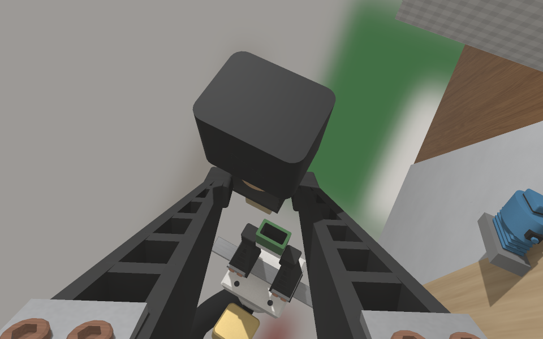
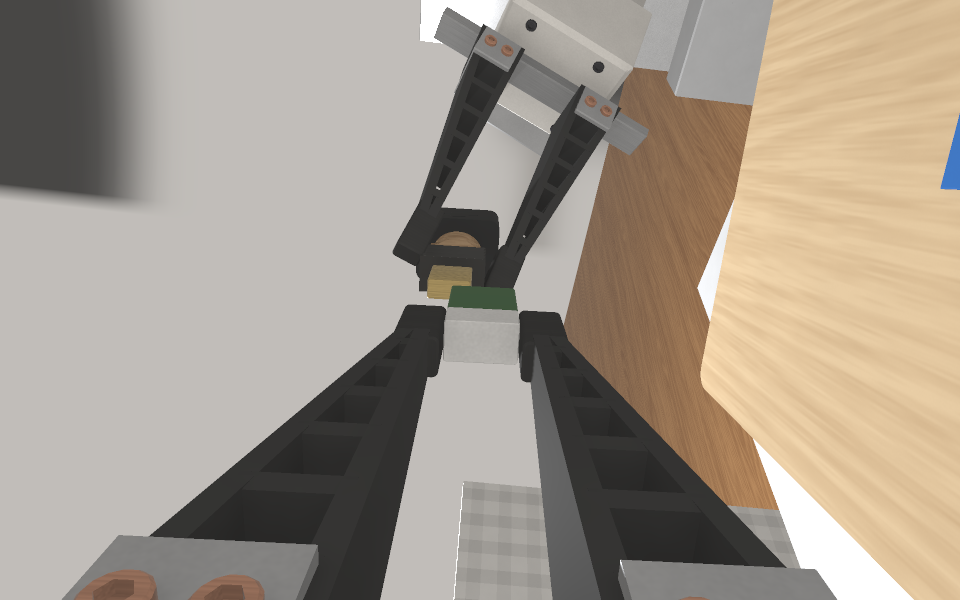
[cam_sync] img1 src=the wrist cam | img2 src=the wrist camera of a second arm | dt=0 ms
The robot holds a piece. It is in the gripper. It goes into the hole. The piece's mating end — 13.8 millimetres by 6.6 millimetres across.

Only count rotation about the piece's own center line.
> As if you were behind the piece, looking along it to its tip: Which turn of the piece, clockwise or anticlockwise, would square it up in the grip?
Anticlockwise
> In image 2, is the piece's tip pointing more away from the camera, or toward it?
Toward
